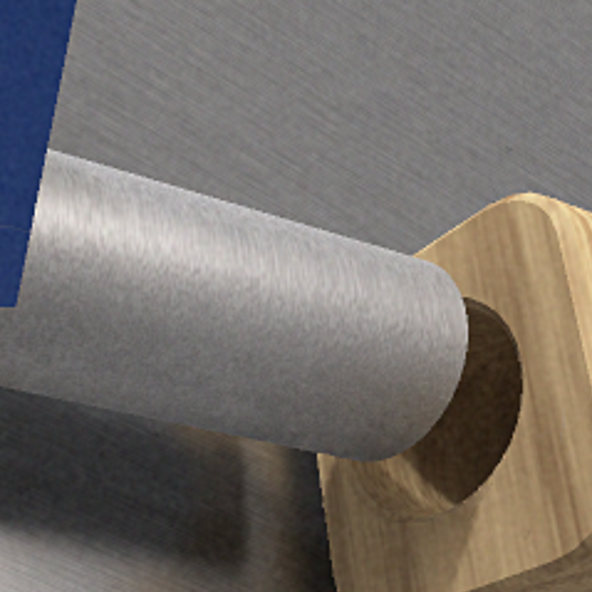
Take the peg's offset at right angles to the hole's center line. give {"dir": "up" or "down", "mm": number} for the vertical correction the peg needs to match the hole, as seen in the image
{"dir": "down", "mm": 5.7}
